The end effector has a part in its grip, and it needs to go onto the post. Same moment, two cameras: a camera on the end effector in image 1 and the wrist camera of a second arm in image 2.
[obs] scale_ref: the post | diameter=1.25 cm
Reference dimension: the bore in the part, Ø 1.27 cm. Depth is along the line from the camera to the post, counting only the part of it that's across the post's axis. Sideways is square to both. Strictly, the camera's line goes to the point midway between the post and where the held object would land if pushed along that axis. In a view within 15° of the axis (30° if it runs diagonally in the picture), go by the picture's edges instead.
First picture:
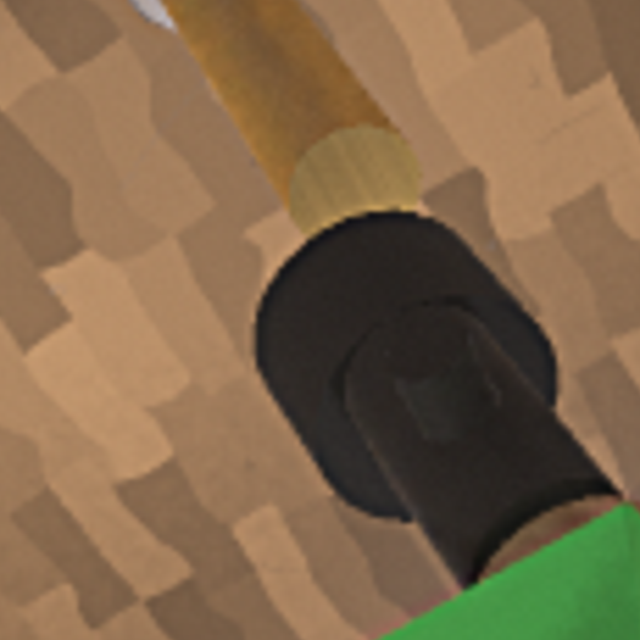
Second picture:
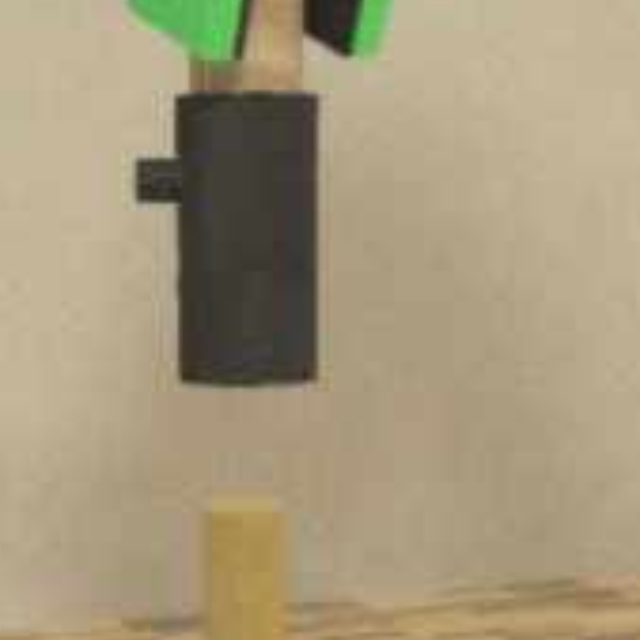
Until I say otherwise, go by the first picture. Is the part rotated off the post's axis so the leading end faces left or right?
Left
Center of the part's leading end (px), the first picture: (368, 319)
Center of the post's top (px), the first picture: (355, 189)
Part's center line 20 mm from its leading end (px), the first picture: (468, 450)
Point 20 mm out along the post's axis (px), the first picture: (428, 297)
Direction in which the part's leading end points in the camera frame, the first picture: [-0.30, -0.63, 0.72]
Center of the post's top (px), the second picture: (243, 505)
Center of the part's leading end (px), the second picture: (248, 381)
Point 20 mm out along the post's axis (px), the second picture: (241, 369)
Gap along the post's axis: 19.1 mm
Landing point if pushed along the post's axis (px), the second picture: (249, 512)
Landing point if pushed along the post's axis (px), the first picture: (304, 214)
